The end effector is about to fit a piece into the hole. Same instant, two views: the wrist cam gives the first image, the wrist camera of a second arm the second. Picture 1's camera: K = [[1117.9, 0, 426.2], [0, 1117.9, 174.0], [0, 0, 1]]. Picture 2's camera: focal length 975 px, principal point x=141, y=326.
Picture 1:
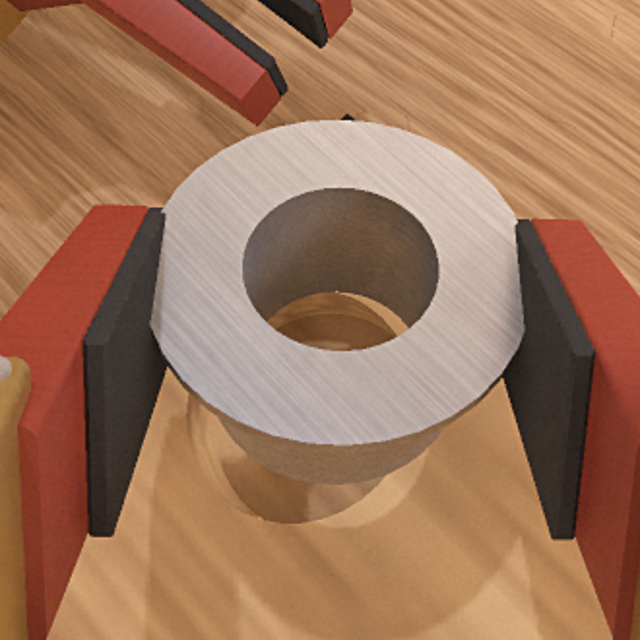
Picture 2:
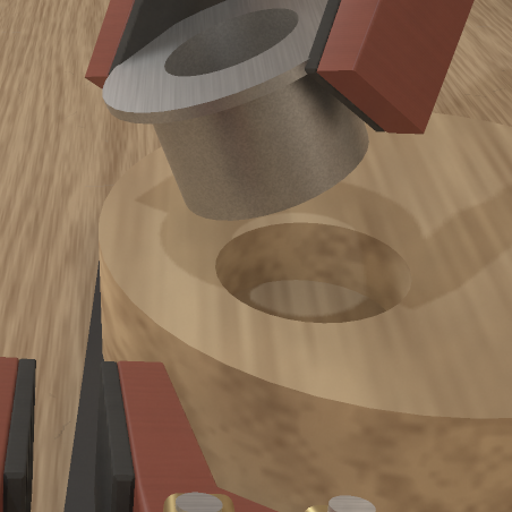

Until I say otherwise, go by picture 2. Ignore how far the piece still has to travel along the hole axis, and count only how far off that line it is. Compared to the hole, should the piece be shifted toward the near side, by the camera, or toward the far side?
Toward the near side, 5.5 mm.
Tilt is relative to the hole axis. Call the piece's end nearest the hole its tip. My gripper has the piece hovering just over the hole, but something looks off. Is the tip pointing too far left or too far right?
Too far right.
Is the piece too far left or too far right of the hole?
left
